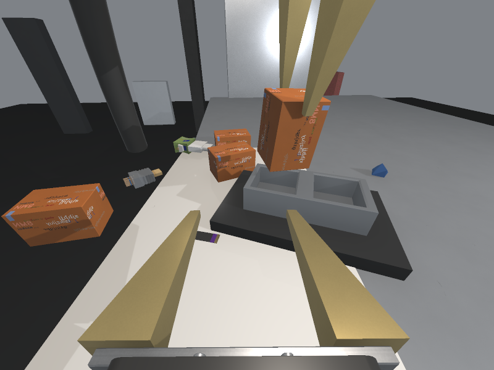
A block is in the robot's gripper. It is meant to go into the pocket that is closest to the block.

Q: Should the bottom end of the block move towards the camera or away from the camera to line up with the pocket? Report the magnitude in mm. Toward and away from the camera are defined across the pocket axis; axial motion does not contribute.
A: Hard to tell from this view: somewhere between 5.0 mm towards and 8.0 mm away. A closer look or another angle would help.

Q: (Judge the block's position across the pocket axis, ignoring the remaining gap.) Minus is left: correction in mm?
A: -5.1 mm

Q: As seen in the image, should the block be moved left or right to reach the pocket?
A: Left

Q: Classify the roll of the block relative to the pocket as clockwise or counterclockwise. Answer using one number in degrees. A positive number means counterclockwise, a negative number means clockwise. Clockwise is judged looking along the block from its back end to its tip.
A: 32

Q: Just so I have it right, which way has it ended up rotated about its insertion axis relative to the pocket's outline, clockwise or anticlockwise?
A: Anticlockwise

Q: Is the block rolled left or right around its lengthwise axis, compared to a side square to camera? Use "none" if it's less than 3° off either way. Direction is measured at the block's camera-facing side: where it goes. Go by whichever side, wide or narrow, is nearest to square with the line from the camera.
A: Right

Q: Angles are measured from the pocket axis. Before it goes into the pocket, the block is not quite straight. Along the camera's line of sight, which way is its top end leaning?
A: Toward the camera

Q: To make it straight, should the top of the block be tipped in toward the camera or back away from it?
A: It should be tipped 4 degrees back away from the camera.

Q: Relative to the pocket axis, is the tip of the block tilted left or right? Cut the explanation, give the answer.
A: Left

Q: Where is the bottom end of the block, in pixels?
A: (281, 159)

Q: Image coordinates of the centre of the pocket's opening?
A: (275, 178)

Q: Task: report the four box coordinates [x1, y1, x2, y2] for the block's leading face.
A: [257, 149, 307, 171]

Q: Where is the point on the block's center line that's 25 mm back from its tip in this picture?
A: (284, 143)

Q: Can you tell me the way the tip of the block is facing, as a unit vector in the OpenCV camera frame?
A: [-0.06, 0.78, 0.62]

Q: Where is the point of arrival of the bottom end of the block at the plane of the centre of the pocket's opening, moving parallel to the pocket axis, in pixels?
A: (279, 179)

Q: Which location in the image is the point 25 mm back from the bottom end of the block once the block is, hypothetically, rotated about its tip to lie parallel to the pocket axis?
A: (283, 142)
